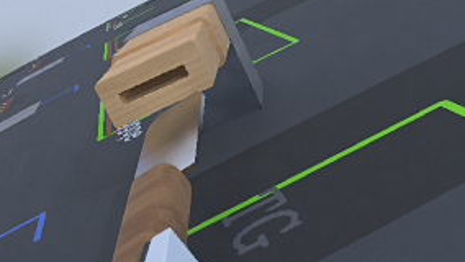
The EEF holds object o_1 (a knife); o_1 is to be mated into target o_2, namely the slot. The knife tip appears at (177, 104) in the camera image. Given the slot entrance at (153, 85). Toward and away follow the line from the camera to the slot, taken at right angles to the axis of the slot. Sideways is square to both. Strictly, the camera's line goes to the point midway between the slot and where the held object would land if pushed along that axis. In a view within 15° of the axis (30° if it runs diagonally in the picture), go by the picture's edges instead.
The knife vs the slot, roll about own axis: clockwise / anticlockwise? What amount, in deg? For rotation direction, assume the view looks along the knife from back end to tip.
10° anticlockwise
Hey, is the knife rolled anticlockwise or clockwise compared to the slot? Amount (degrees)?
10° anticlockwise
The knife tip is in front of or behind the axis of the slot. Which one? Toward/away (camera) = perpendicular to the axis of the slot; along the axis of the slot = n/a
Behind
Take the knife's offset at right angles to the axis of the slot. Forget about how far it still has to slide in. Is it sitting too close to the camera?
No
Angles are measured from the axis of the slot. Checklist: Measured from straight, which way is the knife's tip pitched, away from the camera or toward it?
The tip is pitched 3° toward the camera.
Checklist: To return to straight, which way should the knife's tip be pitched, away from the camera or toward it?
The tip should be pitched 3° away from the camera.
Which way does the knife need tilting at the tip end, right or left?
Right
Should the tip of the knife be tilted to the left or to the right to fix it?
The tip should be tilted to the right.
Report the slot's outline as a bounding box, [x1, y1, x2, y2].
[117, 64, 189, 105]
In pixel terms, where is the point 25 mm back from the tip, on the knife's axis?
(171, 133)
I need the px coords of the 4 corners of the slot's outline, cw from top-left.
(117, 94), (183, 64), (189, 76), (123, 105)
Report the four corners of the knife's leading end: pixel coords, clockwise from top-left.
(157, 116), (196, 90), (197, 92), (159, 117)
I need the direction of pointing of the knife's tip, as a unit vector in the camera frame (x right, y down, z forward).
[-0.05, -0.47, 0.88]
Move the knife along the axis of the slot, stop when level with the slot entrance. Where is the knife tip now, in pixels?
(178, 103)
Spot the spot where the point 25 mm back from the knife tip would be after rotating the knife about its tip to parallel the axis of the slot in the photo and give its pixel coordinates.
(168, 127)
